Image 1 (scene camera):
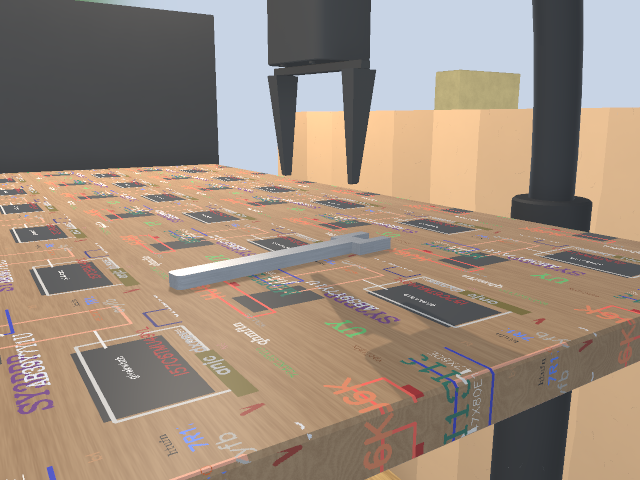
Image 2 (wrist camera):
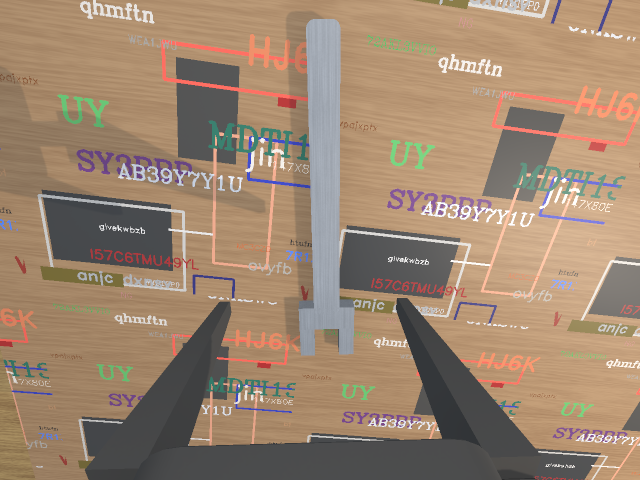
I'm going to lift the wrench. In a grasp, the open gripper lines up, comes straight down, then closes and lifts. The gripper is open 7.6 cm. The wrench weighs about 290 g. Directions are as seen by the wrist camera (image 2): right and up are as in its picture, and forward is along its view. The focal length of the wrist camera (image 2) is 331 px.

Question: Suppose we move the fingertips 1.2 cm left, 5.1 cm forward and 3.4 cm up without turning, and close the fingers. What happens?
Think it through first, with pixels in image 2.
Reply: Open fingertips: [234, 233] and [358, 231]
Their height above the table: 0.5 cm
Way in: clear.
The fingers overlap it by 0.4 cm from their tips.
Width at the pads: 1.6 cm
Once gripped, the pads press on it head-on.
Weight: about 290 g
Center of mass: [325, 230], 0.1 cm horizontally from the middle of where it's gripped
The pads can hold that.
Answer: It's held firmly, and lifts cleanly.

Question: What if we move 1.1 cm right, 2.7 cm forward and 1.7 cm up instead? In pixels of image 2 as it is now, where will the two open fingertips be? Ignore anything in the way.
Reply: [265, 265] and [405, 262]

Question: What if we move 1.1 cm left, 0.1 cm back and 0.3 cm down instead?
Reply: [205, 313] and [372, 309]
